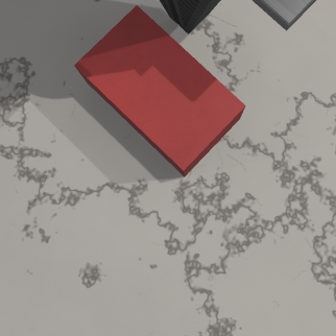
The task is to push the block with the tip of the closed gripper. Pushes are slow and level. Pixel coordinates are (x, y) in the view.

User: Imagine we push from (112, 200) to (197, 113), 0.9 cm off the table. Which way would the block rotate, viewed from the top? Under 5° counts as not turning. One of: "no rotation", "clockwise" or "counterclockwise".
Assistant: counterclockwise
